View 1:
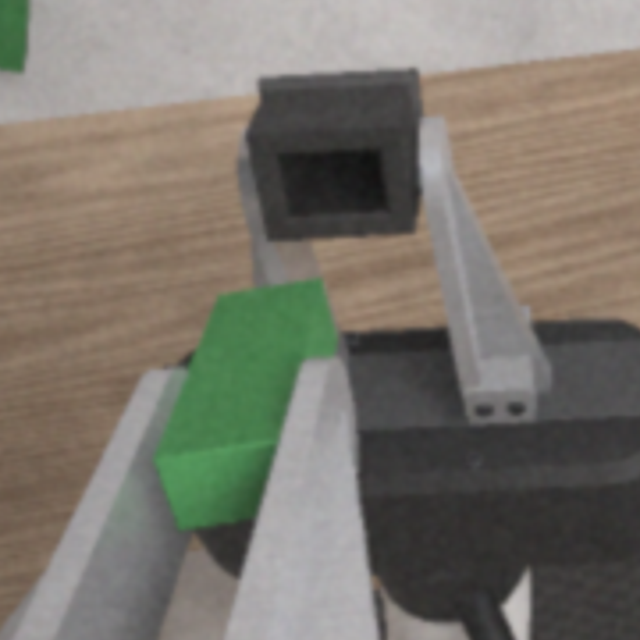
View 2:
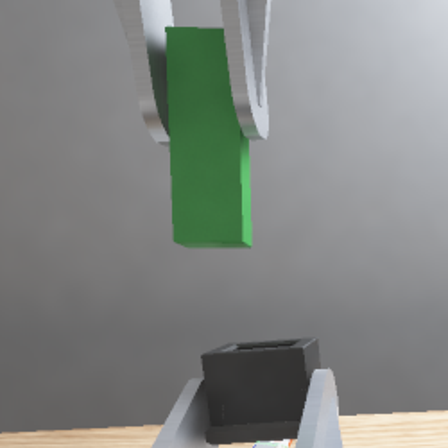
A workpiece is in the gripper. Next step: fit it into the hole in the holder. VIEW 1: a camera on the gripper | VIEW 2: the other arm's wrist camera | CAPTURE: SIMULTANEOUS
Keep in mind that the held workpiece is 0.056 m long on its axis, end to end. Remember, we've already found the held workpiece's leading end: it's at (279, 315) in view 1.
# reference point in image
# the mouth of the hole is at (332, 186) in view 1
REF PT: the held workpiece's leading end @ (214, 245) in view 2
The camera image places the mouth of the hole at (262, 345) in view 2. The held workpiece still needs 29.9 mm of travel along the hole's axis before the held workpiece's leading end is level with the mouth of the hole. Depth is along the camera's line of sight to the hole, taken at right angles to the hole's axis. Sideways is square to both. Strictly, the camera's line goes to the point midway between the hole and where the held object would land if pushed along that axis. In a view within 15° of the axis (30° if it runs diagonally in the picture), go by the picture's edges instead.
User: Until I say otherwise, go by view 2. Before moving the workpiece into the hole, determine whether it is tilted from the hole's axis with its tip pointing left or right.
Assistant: left

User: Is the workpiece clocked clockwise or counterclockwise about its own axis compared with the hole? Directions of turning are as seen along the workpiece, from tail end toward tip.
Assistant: counterclockwise

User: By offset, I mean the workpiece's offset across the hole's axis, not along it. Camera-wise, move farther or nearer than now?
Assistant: Farther

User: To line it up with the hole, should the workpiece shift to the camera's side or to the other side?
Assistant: the other side

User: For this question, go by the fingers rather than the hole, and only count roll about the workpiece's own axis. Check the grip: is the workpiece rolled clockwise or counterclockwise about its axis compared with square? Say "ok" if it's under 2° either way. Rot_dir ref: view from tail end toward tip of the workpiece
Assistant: counterclockwise

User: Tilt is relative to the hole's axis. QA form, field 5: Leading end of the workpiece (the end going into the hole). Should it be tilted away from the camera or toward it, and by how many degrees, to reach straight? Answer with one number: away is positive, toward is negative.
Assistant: 5°

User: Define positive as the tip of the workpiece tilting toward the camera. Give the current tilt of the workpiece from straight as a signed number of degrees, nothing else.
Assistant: 5

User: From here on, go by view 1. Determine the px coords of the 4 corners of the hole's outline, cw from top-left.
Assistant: (276, 157), (377, 152), (386, 213), (288, 219)

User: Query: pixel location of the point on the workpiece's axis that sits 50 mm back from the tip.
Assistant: (236, 465)

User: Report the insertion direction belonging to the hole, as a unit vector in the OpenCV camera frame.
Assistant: [-0.02, -0.57, 0.82]

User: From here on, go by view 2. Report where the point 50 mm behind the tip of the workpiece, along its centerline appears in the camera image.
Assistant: (208, 58)

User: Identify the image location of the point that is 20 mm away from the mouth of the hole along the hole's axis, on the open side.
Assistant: (254, 278)

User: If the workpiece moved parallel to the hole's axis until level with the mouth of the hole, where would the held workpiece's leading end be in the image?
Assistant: (228, 352)

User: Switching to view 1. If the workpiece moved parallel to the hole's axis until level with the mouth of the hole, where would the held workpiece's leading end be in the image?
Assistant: (304, 236)

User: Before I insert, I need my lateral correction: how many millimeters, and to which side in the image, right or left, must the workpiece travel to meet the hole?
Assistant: 2.2 mm, right

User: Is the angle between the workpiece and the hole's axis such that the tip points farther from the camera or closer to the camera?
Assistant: farther

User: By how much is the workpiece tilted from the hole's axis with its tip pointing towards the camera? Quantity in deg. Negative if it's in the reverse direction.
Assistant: -7

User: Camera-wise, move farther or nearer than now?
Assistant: Nearer

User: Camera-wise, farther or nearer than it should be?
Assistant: Farther
